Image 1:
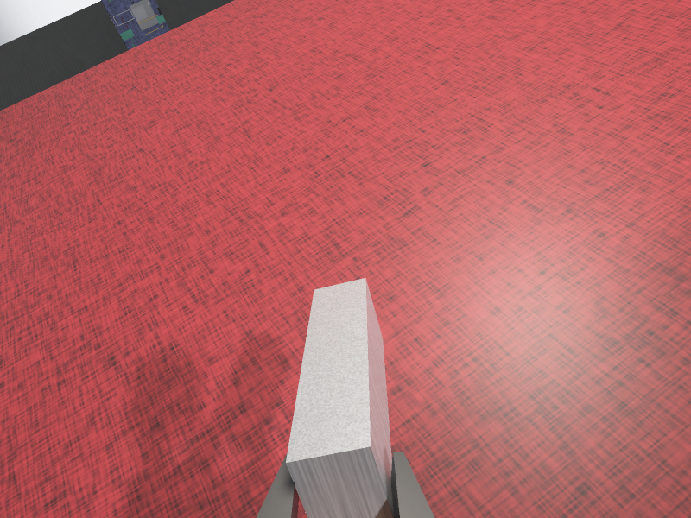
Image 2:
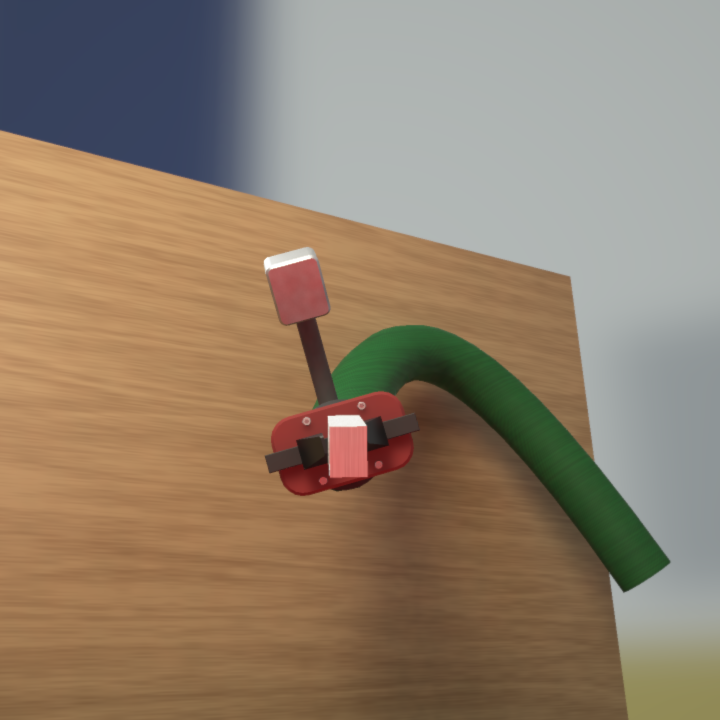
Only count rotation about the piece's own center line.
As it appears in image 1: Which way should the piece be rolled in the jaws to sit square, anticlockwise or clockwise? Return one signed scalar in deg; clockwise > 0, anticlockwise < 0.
15

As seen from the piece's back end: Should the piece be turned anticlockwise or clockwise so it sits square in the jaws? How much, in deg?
15 degrees clockwise
